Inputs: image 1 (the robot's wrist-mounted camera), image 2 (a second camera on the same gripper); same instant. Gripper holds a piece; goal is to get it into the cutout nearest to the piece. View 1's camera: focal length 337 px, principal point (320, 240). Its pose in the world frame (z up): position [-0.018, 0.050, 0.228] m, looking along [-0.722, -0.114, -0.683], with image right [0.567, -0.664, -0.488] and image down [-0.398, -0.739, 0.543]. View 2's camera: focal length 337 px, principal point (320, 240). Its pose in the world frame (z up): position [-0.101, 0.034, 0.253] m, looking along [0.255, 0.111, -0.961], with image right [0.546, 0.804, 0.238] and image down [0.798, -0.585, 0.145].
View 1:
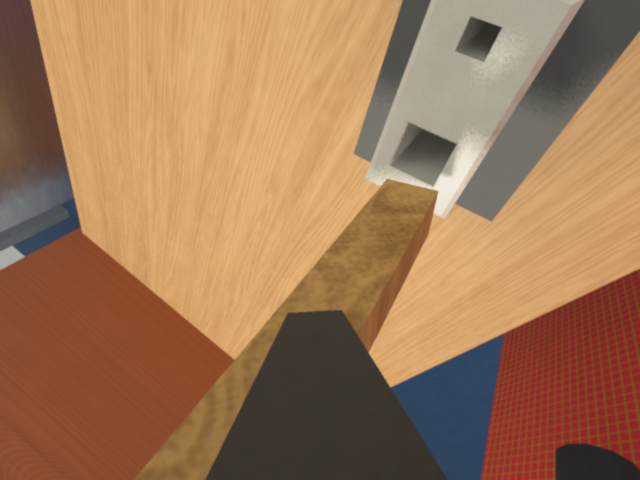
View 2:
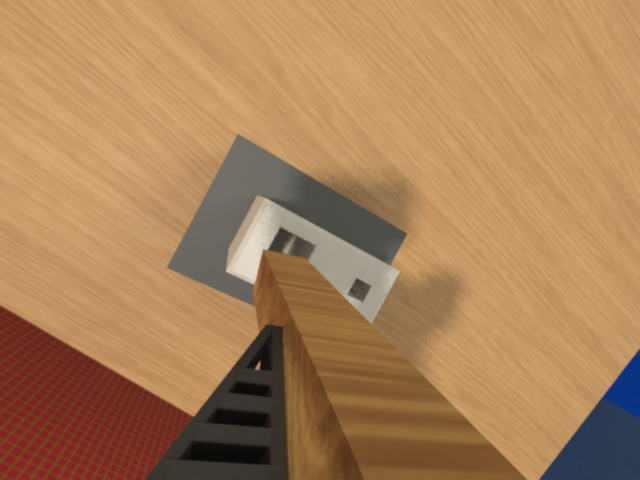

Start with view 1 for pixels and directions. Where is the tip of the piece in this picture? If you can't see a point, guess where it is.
(409, 205)

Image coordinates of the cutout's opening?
(420, 156)

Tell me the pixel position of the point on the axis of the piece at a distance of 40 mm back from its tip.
(350, 295)

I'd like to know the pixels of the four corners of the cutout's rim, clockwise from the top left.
(408, 123), (456, 144), (432, 187), (389, 166)

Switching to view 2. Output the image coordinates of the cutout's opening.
(288, 254)

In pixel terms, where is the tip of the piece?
(279, 274)

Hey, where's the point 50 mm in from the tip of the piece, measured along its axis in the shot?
(310, 336)

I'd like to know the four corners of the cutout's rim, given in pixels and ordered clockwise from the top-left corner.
(280, 227), (315, 245), (296, 281), (260, 263)

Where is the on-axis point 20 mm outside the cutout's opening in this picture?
(297, 265)

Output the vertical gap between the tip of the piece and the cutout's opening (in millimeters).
22.0 mm

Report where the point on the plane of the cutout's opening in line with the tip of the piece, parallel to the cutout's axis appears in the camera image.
(272, 260)

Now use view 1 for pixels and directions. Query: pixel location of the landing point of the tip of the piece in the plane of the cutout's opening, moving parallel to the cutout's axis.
(429, 174)

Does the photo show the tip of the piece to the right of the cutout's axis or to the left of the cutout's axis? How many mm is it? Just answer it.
right, 3.9 mm

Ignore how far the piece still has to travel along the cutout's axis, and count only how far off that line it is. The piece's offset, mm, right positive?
3.9 mm

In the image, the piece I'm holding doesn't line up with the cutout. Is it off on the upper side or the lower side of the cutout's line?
lower

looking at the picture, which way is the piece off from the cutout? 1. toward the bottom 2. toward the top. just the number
1

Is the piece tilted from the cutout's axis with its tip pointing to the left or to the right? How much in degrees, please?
0°

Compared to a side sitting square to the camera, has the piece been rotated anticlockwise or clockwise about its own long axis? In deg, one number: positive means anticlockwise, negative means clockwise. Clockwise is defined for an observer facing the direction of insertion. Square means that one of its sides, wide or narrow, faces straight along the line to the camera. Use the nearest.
19

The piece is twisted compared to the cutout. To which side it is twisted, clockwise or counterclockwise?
Counterclockwise

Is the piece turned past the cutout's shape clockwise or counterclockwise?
counterclockwise

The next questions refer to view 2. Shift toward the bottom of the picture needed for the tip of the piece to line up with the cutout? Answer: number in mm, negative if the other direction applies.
-2.2

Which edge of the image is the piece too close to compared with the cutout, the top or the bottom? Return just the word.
bottom
